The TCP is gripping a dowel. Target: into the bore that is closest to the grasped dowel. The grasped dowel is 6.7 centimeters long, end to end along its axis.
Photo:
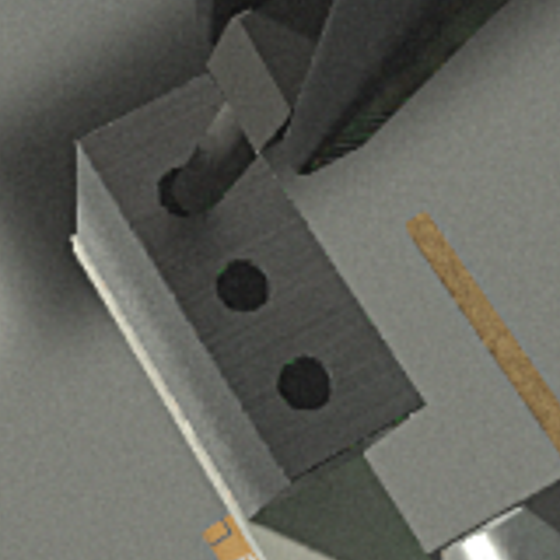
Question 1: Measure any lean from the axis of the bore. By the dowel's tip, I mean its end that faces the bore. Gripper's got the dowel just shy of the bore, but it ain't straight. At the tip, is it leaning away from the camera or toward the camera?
Away
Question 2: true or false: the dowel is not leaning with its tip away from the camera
false
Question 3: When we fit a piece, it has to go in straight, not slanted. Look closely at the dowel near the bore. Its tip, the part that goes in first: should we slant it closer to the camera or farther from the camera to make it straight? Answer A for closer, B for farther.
A
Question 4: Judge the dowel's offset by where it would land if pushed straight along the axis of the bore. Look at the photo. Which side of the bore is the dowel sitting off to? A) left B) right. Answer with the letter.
B
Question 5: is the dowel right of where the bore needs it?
yes
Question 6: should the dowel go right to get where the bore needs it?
no
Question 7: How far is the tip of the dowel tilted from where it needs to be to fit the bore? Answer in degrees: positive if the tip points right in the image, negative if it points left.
-7°
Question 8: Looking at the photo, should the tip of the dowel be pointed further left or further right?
It should be pointed further right.
